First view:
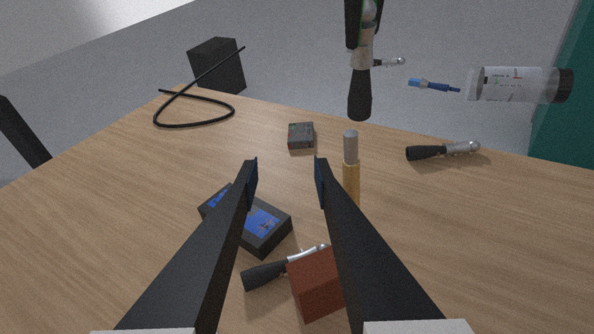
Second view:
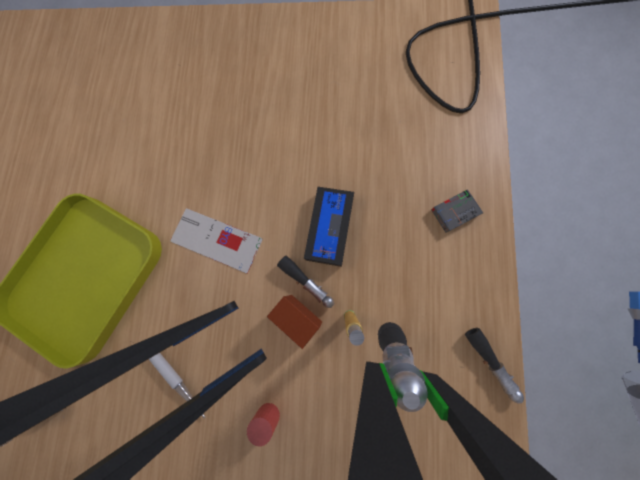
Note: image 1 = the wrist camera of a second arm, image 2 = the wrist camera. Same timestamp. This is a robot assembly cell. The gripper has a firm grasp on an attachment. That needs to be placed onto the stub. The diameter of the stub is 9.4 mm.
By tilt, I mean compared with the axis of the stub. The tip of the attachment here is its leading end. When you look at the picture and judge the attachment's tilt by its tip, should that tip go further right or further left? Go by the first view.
The tip should go further right.

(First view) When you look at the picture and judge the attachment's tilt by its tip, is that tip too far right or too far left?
The tip is too far left.

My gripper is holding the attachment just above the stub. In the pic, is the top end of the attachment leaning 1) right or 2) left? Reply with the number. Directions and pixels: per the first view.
1

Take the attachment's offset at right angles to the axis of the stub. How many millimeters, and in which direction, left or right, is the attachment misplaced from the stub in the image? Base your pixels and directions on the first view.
5.5 mm, right

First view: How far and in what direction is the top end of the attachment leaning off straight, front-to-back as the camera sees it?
8° toward the camera

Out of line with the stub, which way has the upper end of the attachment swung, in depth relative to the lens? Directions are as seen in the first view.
Toward the lens

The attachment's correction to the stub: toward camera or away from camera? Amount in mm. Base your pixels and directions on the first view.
Toward camera, 20.2 mm.

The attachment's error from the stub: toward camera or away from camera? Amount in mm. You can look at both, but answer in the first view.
Away from camera, 20.2 mm.

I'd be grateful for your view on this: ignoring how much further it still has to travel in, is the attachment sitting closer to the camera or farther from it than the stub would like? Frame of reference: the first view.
farther
